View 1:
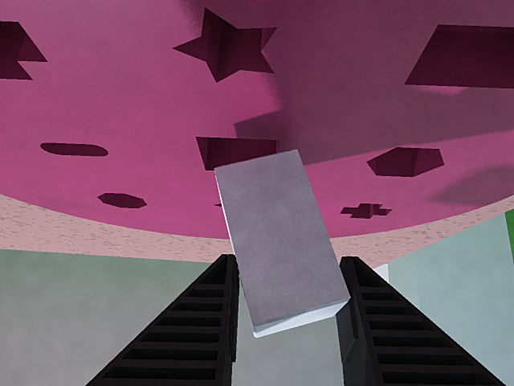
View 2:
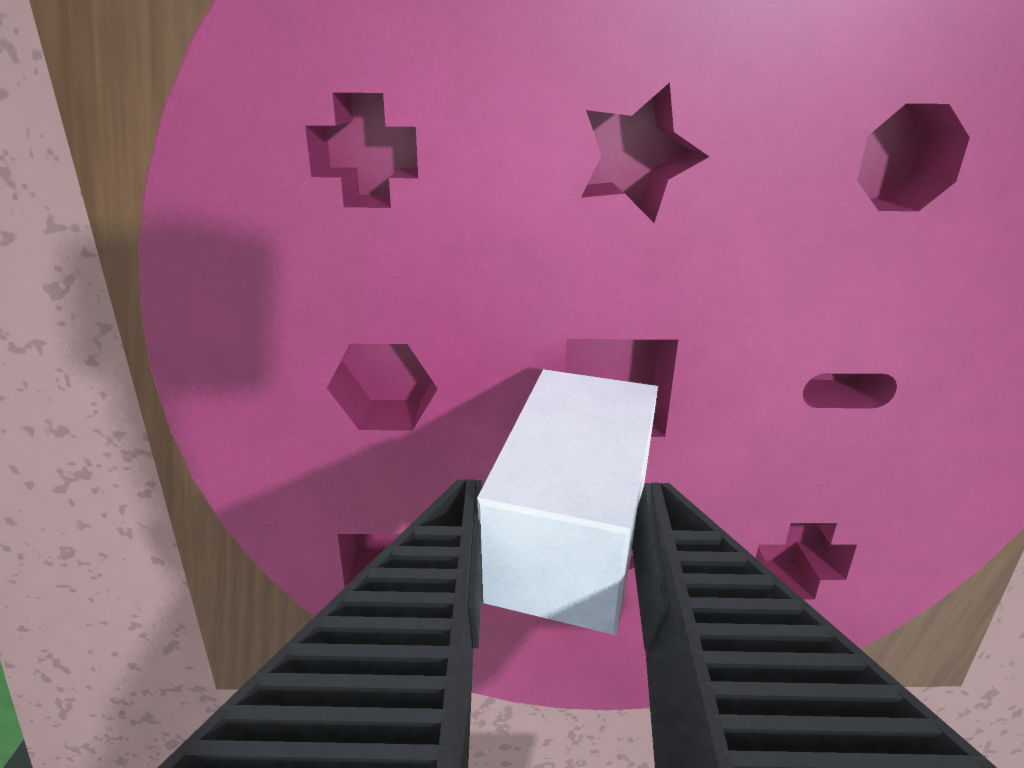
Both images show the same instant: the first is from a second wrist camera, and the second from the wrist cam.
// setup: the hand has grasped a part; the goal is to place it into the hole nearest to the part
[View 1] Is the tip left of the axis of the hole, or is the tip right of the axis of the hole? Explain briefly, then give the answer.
Tip at (256, 177), hole at (239, 156)
Gap along the axis ≈ 8.7 mm
Pushed straight in, it lands at (257, 151)
Its miss has a component of 17.9 px right
Scale that way ≈ 3.12 px/mm
Offset = 17.9 / 3.12 = 5.7 mm
Final answer: Right
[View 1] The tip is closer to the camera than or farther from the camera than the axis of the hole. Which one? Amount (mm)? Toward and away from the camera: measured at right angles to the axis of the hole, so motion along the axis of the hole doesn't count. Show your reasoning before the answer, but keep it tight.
View 1: tip at (256, 177), hole at (239, 156)
View 2: tip at (595, 423), hole at (617, 389)
Let g be the gap along the axis, d the offset away from view 1's camera, and s the offset to the right in view 1
s ≈ 5.7 mm
In view 1 it looks 5.9 mm out along the axis: 0.9 g + 0.43 d - 0.01 s = 5.9
In view 2 it looks 5.3 mm out along the axis: 0.47 g - 0.8 d - 0.38 s = 5.3
Solving: g = 8.6 mm, d = -4.3 mm
Final answer: 4.3 mm closer
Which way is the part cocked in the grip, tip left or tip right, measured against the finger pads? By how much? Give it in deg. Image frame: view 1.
16 degrees left
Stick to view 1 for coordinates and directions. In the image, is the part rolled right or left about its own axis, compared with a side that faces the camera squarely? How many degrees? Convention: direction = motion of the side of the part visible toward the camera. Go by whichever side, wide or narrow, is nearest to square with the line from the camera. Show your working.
Across its tip, its midline runs from (219, 185) to (291, 168)
Square to the camera, that would run from (220, 187) to (291, 166)
So it's rolled about 7° right
Final answer: 7 degrees right
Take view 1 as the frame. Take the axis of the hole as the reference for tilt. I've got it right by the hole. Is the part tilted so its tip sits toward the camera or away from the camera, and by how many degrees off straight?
Tip away from the camera, 6°
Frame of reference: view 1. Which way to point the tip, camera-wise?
Toward the camera.
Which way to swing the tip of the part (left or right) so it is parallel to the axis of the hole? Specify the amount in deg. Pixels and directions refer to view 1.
17 degrees right
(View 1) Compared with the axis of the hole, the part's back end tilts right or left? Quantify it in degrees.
17 degrees right
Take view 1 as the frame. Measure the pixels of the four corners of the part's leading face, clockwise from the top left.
(216, 167), (294, 149), (289, 185), (222, 201)
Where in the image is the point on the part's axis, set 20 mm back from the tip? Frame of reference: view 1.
(273, 236)
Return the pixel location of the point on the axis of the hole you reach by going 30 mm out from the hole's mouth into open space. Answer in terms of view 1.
(233, 247)
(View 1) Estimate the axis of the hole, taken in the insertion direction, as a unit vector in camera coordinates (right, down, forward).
[0.04, -0.94, 0.35]
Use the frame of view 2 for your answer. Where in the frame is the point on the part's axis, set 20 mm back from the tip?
(577, 479)
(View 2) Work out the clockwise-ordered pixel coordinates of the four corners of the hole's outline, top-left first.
(566, 338), (678, 339), (665, 436), (561, 436)
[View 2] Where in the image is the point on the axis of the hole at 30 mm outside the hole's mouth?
(644, 460)
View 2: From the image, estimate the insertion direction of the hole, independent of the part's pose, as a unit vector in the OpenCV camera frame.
[-0.01, -0.43, 0.90]
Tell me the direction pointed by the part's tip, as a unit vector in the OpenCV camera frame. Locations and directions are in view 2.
[0.28, -0.49, 0.82]
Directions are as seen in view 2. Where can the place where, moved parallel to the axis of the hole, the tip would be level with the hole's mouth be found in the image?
(590, 405)
